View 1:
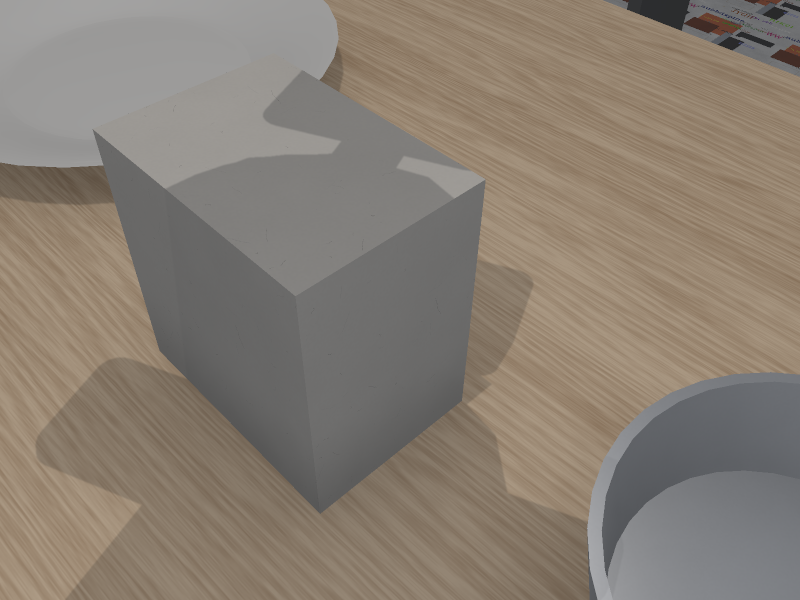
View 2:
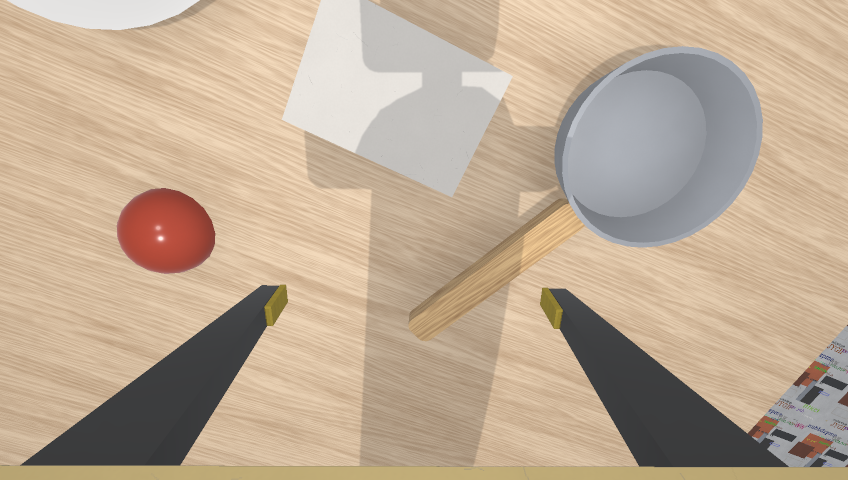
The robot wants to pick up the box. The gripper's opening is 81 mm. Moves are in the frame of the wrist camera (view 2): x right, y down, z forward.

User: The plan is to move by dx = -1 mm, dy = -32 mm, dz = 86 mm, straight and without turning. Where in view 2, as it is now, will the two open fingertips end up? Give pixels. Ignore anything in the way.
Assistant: (340, 211) and (491, 214)

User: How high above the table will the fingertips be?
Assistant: 81 mm

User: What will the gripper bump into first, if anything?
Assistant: Nothing

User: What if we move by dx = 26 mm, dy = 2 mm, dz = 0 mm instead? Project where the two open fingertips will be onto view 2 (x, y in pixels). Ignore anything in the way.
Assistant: (367, 298) and (619, 301)

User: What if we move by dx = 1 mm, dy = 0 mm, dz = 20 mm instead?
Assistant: (308, 287) and (527, 289)
